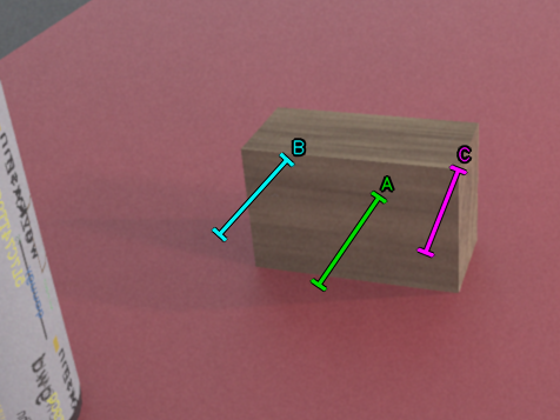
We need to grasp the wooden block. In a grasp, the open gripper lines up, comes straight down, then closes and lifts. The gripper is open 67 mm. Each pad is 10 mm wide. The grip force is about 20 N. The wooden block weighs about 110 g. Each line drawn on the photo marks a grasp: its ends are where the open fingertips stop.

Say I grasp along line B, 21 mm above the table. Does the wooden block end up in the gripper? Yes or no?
No
